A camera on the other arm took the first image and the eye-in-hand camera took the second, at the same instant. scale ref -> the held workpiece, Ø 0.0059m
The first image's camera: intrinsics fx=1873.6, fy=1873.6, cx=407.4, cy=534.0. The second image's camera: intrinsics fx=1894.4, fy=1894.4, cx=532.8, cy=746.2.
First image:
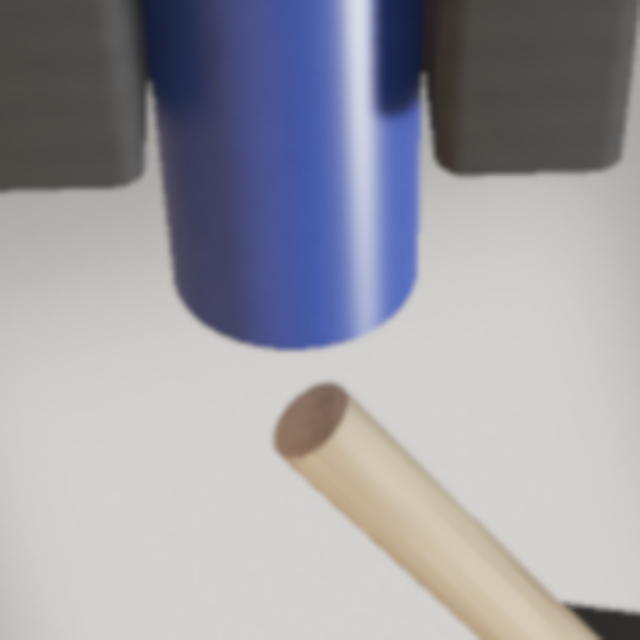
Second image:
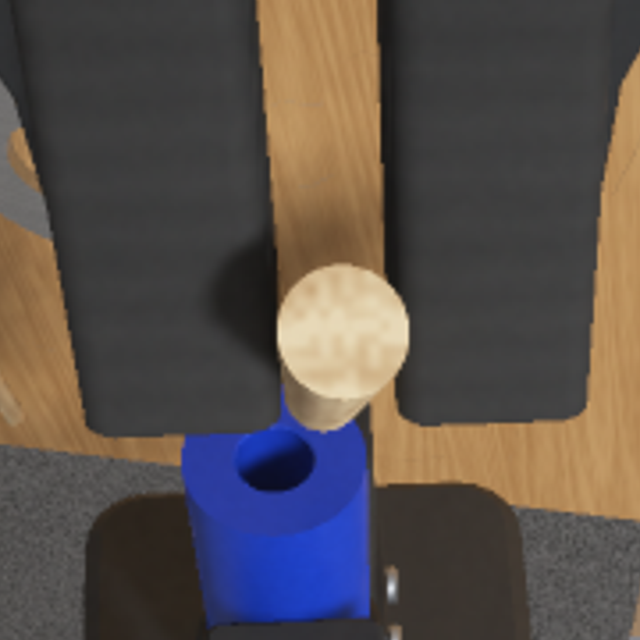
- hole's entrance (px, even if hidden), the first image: (295, 265)
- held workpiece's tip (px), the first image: (309, 420)
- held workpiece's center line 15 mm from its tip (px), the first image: (441, 545)
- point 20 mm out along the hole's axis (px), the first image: (305, 488)
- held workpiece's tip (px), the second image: (322, 392)
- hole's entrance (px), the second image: (274, 458)
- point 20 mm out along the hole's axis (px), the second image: (258, 294)
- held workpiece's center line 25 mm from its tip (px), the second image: (328, 374)
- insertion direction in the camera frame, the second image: [-0.07, 0.45, 0.89]
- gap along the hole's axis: 9 mm
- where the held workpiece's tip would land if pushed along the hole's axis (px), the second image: (326, 461)
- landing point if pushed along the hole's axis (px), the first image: (305, 312)
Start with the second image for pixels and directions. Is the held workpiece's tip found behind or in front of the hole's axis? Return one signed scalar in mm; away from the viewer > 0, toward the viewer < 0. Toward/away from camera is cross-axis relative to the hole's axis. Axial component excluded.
-1
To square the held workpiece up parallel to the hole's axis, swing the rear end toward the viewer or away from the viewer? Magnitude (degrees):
35 degrees away
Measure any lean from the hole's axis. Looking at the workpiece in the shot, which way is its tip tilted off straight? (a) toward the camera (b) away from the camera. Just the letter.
b
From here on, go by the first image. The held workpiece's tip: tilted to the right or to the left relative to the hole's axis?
left
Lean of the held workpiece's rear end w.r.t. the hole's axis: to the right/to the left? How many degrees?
35 degrees right
